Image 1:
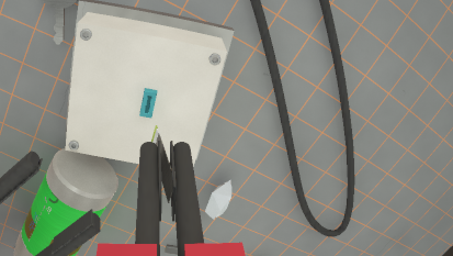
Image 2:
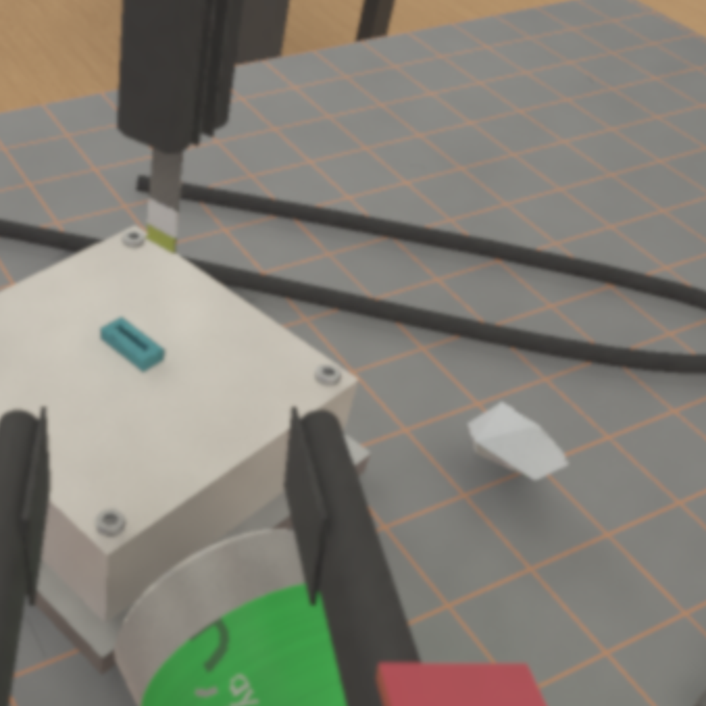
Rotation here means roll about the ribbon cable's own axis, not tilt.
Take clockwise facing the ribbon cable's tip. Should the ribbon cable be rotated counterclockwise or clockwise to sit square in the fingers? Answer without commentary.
clockwise
